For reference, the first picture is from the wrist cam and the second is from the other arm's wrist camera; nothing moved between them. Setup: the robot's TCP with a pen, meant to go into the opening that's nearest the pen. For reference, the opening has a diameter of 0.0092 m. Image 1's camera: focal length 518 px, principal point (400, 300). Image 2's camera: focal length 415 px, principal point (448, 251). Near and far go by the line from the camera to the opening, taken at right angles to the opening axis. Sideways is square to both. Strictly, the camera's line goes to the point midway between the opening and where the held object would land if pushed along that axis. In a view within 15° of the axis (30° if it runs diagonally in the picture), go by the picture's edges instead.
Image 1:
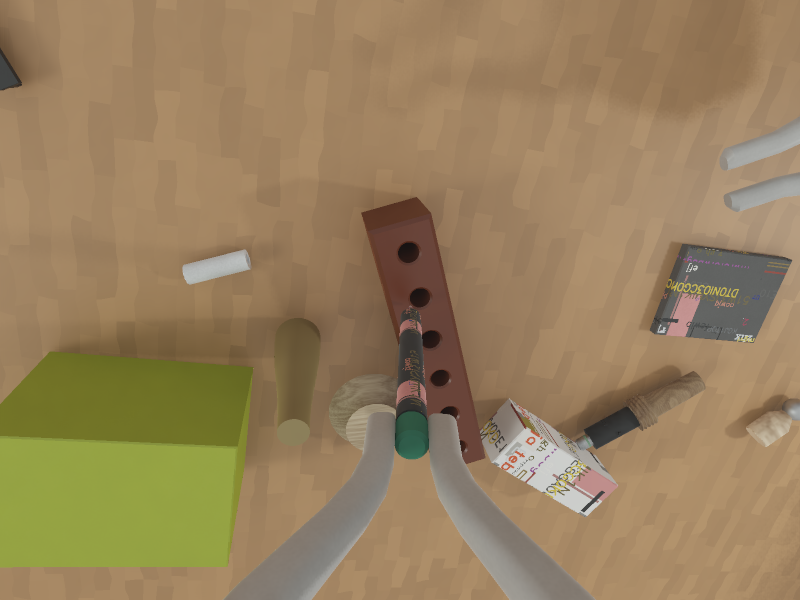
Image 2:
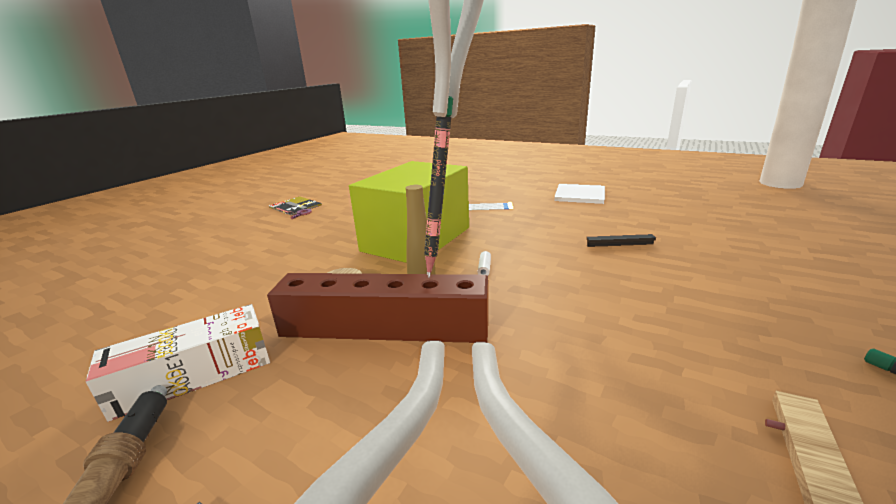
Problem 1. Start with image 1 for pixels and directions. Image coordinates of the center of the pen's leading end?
(410, 306)
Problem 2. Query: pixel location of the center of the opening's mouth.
(420, 298)
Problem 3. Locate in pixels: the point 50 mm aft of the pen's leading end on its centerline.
(410, 352)
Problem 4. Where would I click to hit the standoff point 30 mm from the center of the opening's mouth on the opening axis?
(435, 328)
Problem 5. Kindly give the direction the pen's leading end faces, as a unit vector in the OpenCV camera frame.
[0.02, -0.30, 0.95]
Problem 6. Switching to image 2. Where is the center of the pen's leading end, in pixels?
(428, 277)
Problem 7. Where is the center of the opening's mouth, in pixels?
(429, 283)
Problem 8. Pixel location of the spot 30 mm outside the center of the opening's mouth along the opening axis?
(426, 239)
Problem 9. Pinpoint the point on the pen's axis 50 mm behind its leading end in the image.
(436, 198)
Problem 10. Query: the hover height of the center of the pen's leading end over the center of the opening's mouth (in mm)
1.9 mm
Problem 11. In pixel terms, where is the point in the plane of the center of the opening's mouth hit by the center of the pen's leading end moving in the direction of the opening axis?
(428, 279)
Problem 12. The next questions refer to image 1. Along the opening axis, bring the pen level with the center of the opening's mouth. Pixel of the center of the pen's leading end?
(409, 304)
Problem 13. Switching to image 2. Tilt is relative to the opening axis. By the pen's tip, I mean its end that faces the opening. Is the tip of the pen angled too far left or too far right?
Too far left
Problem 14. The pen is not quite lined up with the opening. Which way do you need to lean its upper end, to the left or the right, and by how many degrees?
To the left, 9.3°
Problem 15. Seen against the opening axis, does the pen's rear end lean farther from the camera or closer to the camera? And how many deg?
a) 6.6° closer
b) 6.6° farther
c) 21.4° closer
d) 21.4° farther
b
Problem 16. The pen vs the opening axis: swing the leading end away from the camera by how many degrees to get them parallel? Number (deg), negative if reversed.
+6.6
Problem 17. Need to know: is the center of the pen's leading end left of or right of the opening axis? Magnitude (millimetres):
left, 0.3 mm
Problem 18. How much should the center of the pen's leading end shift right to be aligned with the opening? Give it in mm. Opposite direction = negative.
+0.3
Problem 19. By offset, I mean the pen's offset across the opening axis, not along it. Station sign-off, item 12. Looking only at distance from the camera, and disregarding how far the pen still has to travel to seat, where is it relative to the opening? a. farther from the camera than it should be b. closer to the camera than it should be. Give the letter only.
a
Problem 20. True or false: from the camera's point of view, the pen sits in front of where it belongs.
False
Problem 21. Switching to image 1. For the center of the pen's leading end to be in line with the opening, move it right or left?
right
